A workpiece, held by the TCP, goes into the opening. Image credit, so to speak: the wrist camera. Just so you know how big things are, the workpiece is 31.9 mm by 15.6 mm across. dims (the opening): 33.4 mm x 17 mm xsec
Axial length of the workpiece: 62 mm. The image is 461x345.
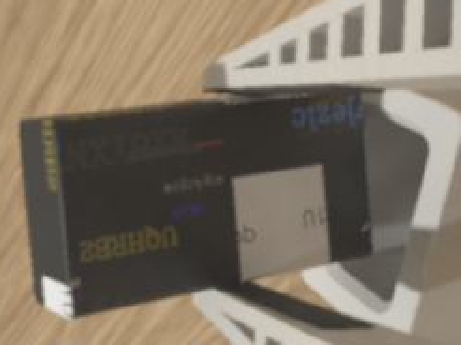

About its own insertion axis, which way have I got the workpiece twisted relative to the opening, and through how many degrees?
Counterclockwise, through 18.8 degrees.
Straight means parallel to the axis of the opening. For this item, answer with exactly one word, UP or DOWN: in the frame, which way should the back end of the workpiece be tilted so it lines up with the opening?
UP
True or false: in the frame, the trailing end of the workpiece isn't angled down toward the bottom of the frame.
False
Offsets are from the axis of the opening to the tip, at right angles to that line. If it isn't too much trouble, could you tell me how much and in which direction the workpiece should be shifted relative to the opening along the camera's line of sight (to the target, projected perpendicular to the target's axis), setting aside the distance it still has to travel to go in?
3.0 mm toward the camera
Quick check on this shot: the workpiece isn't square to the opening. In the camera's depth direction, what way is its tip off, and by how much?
Away from the camera, 2.2°
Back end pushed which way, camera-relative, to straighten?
Away from the camera.
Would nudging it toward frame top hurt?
Yes
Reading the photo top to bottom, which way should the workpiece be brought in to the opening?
Toward the bottom
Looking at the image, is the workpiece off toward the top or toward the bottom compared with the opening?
It's off toward the top of the image.
